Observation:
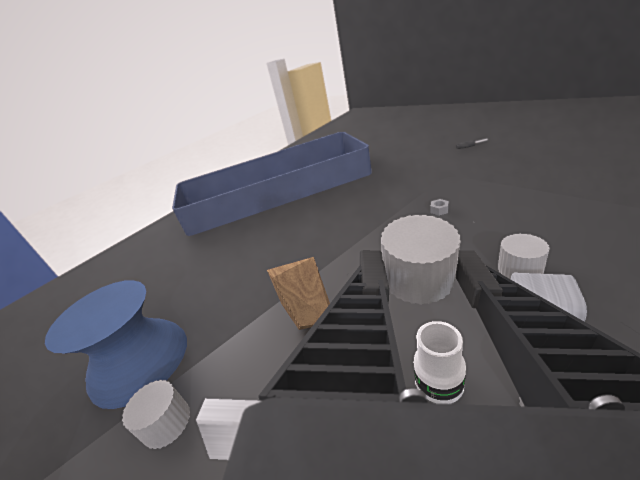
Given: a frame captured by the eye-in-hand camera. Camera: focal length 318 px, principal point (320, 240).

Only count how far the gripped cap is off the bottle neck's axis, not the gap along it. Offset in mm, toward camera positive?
3.2 mm
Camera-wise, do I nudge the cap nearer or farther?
farther
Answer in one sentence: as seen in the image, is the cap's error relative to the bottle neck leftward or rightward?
Its error is leftward.
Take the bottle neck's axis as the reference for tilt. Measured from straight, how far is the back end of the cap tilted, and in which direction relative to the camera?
4°, toward the camera
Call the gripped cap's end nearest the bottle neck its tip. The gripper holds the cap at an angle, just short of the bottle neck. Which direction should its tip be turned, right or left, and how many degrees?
Right, 3 degrees
